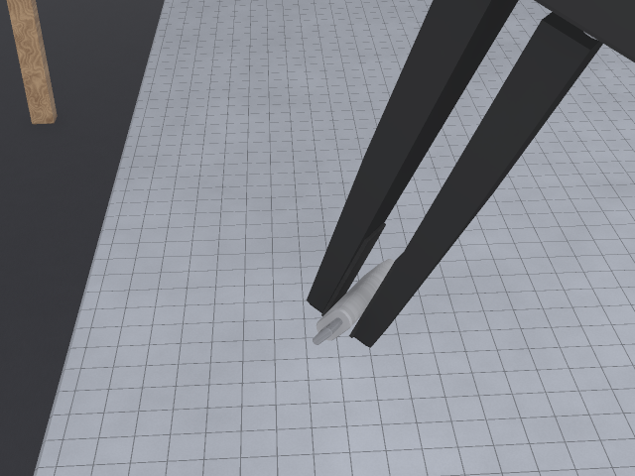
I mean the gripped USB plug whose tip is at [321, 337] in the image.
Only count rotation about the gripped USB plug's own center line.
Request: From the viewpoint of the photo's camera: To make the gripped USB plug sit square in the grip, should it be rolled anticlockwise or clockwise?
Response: anticlockwise
